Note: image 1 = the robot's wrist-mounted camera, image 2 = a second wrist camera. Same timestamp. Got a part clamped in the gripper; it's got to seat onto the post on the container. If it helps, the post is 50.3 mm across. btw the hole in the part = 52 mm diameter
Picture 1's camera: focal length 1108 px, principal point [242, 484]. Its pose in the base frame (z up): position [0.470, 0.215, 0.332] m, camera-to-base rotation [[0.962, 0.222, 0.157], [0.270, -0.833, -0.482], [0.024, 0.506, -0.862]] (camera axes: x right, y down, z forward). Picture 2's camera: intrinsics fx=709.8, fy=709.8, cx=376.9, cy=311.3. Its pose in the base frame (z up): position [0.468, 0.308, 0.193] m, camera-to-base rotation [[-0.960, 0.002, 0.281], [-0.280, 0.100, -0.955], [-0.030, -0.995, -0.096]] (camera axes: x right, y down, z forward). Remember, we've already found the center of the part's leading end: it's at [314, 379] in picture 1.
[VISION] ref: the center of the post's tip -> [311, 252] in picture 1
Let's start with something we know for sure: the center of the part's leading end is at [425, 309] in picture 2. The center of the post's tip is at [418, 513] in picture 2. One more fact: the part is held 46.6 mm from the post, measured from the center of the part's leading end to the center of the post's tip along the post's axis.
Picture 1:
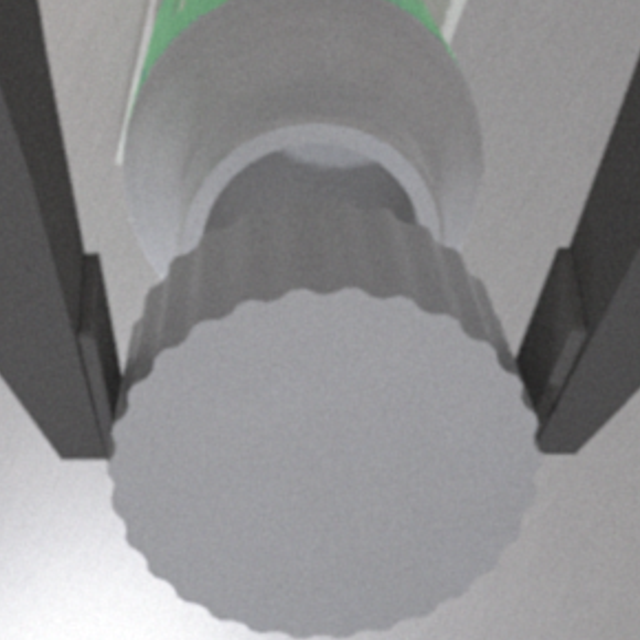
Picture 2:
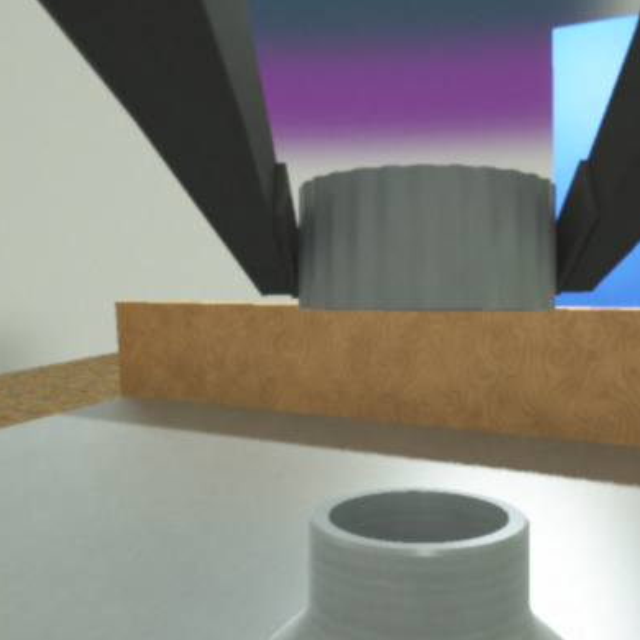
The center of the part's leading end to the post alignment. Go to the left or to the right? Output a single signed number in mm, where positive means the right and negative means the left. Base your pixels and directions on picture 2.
-2

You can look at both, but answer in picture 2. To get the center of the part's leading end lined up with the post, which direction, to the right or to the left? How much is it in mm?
2 mm left

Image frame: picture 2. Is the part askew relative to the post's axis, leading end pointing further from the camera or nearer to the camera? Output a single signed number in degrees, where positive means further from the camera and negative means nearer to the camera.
-1

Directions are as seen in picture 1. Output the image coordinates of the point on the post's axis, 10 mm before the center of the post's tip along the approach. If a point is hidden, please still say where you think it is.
[313, 275]

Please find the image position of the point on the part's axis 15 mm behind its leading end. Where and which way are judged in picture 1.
[318, 433]

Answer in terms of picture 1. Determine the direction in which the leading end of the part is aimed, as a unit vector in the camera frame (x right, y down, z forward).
[0.01, -0.59, 0.81]

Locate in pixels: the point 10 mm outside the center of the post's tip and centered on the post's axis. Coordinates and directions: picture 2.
[418, 470]

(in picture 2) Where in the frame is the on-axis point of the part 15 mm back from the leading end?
[425, 244]

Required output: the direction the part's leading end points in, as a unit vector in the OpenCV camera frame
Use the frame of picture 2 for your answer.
[-0.01, 1.00, -0.01]

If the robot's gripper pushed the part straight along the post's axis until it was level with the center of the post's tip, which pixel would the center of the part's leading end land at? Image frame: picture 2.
[425, 513]

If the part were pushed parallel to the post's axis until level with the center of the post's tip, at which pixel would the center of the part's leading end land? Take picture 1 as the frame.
[302, 253]
